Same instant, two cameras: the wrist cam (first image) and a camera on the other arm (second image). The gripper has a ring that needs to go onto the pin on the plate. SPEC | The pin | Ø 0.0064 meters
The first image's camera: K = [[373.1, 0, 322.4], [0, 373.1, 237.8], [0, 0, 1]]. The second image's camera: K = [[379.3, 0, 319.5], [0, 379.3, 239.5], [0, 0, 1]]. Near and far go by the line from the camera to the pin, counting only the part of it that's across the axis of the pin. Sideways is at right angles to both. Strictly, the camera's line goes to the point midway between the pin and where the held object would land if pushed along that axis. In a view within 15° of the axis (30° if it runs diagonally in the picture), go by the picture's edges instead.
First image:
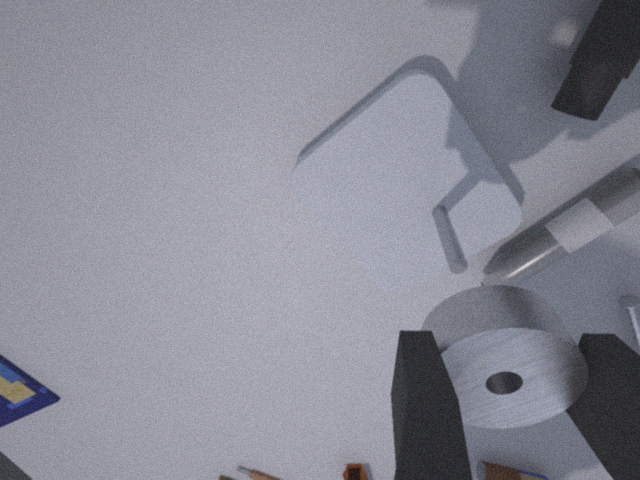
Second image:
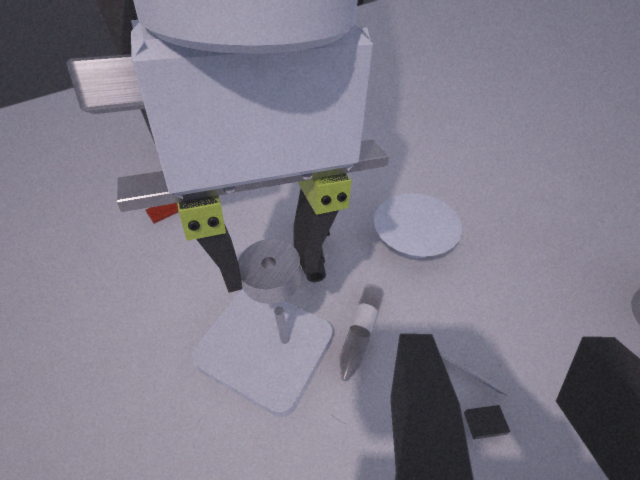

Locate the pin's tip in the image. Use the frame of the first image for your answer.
(458, 266)
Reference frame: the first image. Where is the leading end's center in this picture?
(486, 336)
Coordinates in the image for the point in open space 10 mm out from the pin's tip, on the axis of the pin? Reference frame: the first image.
(464, 284)
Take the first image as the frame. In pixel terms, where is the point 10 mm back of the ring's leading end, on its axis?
(498, 366)
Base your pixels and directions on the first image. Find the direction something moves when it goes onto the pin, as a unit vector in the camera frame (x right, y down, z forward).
[0.11, -0.52, 0.85]
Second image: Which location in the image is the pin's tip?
(278, 310)
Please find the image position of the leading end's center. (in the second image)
(271, 278)
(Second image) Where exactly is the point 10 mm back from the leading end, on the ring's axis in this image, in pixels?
(269, 267)
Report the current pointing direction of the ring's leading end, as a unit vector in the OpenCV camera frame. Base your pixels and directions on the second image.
[0.03, 0.65, 0.76]
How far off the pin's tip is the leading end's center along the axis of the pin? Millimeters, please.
34.5 mm
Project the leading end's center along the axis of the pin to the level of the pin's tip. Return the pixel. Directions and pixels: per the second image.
(278, 308)
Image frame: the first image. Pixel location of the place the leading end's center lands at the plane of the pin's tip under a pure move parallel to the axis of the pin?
(460, 262)
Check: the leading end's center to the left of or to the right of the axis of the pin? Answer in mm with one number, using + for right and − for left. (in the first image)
1.0
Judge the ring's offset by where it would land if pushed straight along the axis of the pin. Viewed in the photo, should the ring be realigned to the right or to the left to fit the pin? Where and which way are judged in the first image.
Left
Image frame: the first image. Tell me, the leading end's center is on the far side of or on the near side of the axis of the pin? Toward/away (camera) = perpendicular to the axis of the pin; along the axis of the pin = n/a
near side
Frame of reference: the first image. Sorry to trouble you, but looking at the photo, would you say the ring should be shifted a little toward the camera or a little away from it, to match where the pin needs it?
away
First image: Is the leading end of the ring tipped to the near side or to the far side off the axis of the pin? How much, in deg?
0°
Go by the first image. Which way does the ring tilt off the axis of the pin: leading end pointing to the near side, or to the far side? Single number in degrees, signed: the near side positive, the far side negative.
0
